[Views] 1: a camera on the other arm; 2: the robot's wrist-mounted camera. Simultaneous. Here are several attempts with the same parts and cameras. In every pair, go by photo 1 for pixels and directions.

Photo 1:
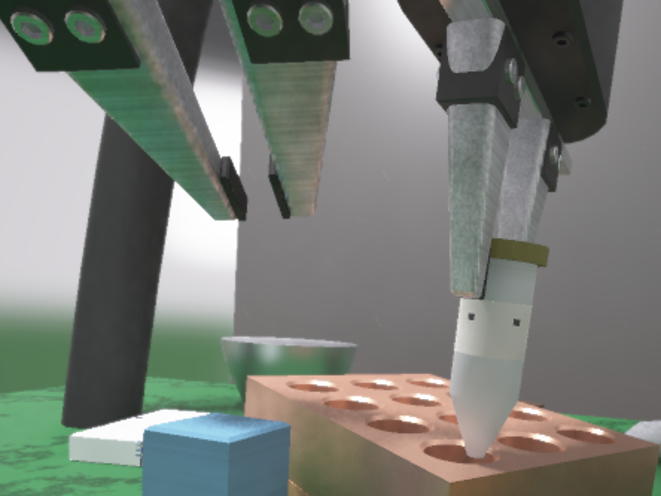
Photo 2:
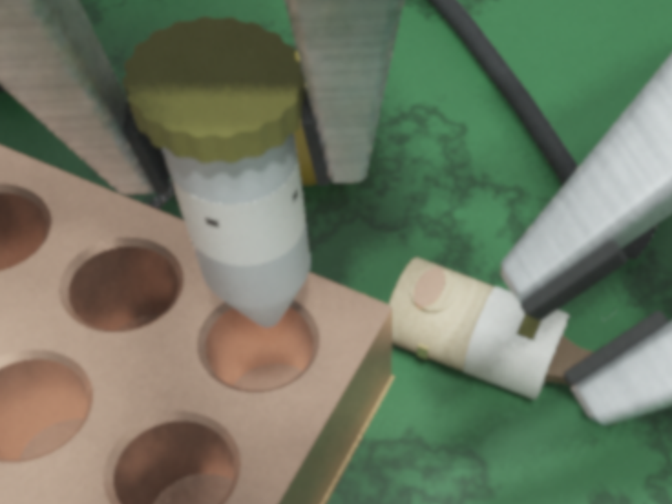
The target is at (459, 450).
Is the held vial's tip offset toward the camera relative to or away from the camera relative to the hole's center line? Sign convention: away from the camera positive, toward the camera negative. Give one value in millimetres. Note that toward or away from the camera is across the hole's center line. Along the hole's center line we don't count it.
-3

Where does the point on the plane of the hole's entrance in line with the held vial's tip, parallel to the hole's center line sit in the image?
(475, 456)

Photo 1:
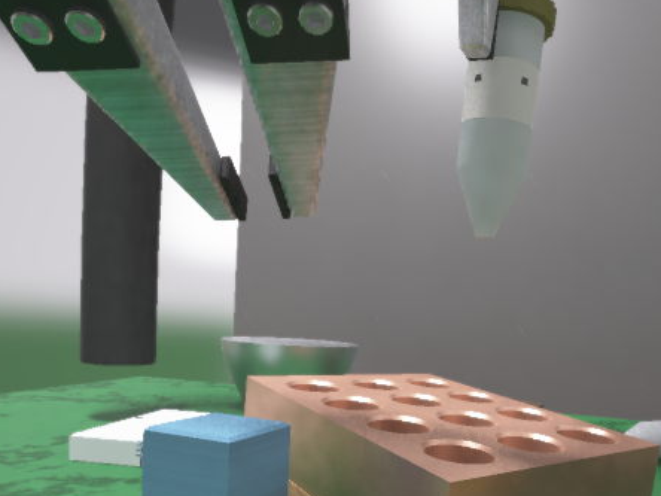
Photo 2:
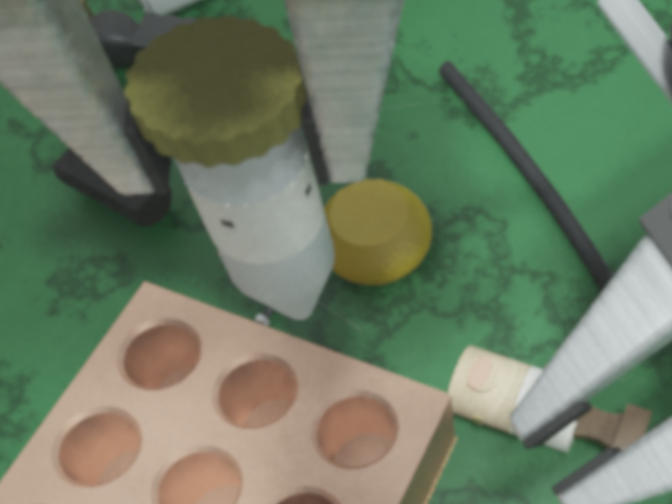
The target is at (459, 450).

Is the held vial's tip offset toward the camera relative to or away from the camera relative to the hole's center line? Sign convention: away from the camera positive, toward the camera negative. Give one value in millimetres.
3

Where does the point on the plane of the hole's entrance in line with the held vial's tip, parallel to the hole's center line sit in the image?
(458, 448)

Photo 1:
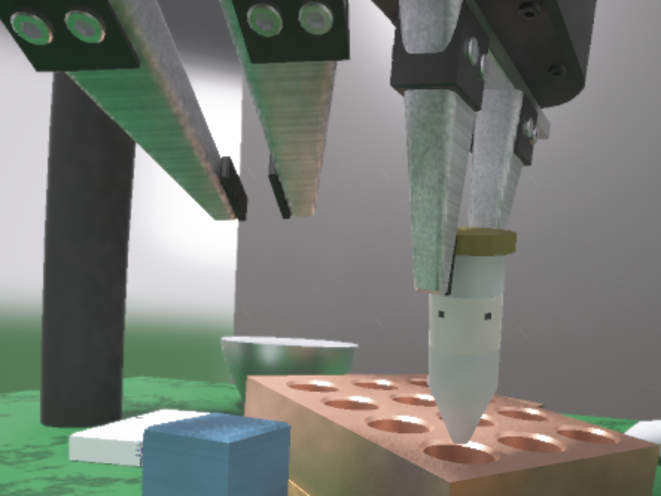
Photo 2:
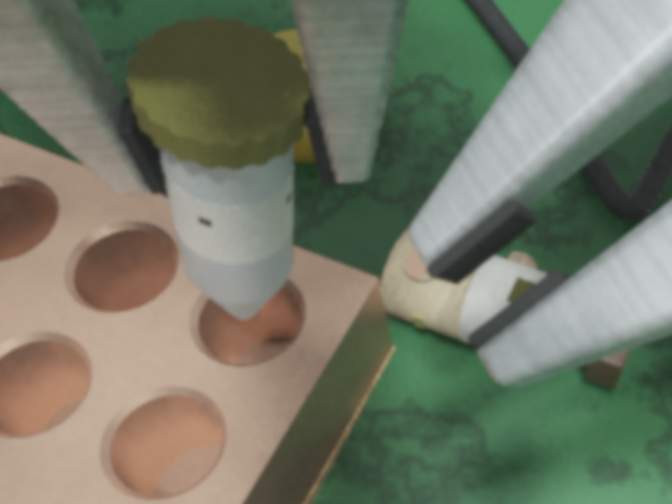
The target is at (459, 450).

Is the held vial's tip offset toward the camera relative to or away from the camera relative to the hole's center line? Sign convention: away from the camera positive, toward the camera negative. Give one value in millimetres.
0

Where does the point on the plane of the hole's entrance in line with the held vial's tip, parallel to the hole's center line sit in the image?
(459, 450)

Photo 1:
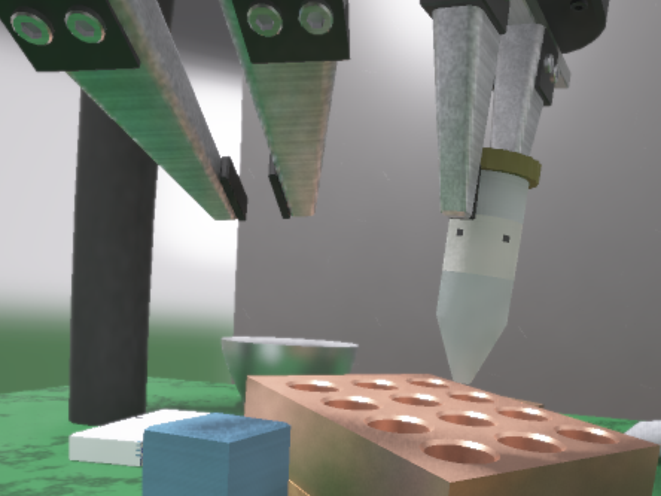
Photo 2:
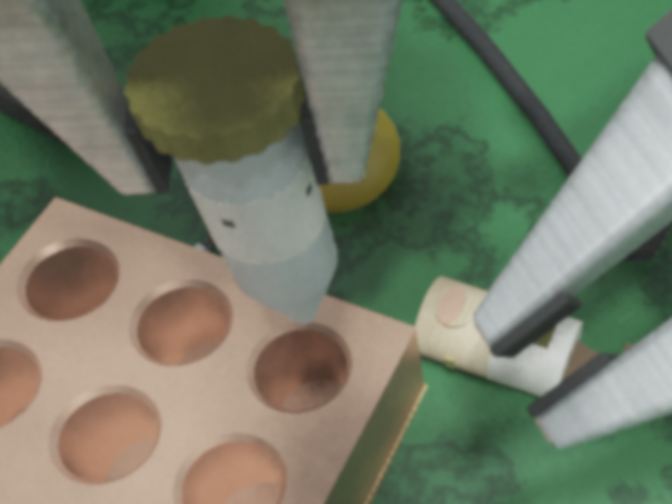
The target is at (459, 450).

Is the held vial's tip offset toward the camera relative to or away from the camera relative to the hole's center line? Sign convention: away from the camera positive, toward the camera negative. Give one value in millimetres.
-5

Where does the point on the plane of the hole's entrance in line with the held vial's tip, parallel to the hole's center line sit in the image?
(453, 455)

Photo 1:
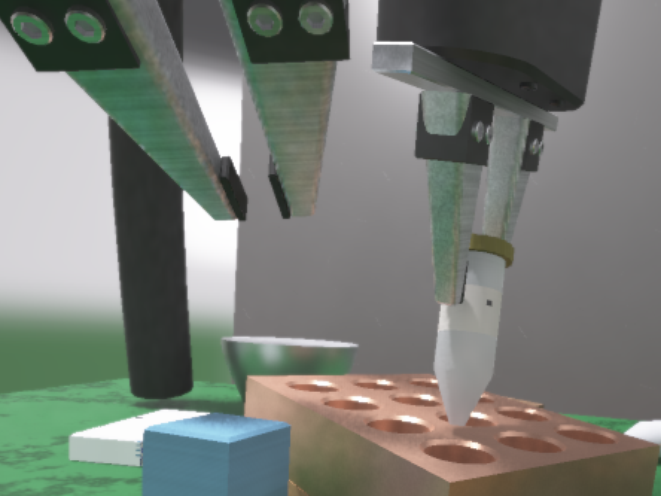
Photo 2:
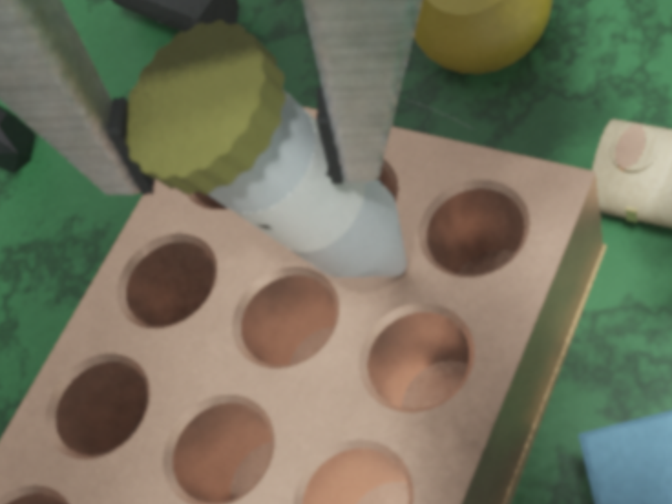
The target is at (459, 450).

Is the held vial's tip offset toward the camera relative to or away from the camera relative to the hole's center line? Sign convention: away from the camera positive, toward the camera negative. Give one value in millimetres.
19

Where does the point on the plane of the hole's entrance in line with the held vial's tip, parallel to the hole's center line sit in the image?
(455, 434)
